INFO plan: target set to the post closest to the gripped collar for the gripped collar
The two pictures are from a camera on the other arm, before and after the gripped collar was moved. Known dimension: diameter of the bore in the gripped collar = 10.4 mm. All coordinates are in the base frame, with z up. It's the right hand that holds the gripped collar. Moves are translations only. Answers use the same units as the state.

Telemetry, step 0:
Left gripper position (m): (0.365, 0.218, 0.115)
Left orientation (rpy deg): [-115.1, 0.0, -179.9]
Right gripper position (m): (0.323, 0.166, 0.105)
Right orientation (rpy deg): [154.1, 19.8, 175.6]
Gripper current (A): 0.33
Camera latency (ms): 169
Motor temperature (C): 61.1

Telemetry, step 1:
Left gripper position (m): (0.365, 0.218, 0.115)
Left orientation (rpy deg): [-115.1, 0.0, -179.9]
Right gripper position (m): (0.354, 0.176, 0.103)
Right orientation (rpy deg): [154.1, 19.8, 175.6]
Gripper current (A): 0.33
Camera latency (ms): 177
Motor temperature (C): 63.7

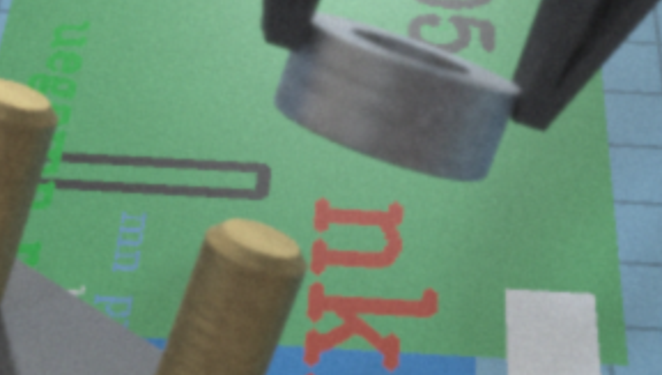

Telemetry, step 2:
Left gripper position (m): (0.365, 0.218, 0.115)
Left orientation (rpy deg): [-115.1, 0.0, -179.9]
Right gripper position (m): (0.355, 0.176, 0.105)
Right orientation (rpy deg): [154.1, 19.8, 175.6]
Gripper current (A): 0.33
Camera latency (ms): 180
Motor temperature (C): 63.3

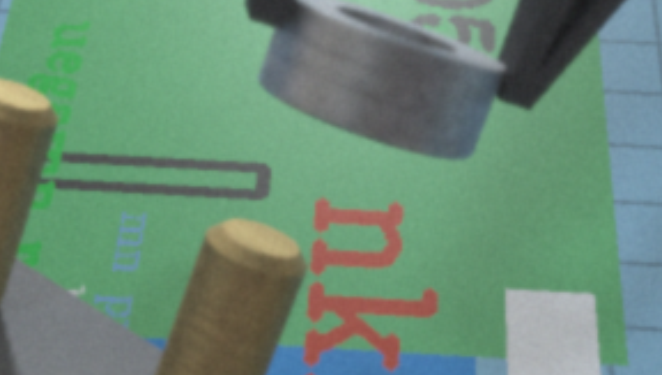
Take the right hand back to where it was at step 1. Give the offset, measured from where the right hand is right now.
(-0.001, 0.000, -0.002)
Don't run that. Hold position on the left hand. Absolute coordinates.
(0.365, 0.218, 0.115)
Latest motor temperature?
63.3 C
